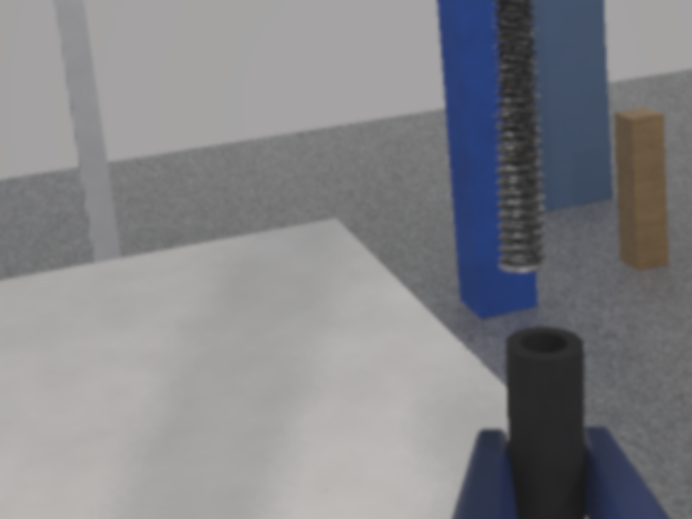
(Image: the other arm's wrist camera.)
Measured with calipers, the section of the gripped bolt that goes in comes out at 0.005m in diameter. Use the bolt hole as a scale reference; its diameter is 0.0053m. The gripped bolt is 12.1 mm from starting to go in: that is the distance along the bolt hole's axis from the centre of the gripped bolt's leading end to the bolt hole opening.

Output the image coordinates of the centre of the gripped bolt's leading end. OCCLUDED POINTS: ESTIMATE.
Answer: (523, 267)

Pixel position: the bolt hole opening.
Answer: (544, 342)

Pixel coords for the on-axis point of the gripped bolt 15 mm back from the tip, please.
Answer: (518, 121)

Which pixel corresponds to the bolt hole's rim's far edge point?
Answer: (543, 332)

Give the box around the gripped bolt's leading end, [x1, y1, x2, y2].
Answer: [499, 263, 547, 272]

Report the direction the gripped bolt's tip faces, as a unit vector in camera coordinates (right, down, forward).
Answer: [0.04, 1.00, 0.05]

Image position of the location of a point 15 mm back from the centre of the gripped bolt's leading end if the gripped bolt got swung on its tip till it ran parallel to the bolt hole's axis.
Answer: (519, 125)

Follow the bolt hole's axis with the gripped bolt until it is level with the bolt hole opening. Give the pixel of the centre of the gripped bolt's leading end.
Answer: (525, 376)

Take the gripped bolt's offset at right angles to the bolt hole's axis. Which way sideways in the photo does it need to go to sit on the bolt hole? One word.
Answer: right

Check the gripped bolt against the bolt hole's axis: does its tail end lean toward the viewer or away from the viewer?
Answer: Away

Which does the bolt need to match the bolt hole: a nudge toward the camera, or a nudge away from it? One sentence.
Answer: It needs a nudge away from the camera.

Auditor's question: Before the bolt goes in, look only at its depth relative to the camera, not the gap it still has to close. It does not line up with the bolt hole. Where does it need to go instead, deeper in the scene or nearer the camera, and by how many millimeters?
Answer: Deeper in the scene, 8.4 mm
